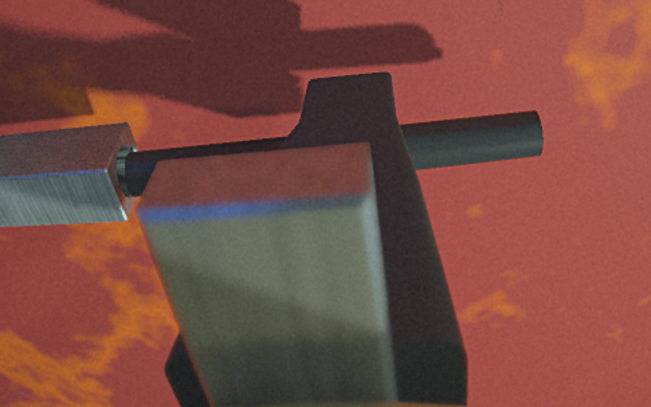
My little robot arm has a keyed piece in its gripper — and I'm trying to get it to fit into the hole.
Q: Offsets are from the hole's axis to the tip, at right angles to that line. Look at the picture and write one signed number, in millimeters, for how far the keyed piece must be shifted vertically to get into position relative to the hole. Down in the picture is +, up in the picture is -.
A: -0.9 mm

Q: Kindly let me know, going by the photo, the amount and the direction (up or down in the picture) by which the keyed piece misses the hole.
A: Down, 0.9 mm

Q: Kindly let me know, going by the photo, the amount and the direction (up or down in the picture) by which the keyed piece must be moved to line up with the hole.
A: Up, 0.9 mm

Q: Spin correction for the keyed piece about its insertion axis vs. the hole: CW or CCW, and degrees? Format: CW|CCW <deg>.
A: CCW 7

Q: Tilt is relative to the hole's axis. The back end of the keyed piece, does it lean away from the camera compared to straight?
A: Yes

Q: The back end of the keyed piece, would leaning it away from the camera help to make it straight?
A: No

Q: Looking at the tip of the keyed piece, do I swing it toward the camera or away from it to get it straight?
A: Away

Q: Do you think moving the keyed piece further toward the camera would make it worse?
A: Yes
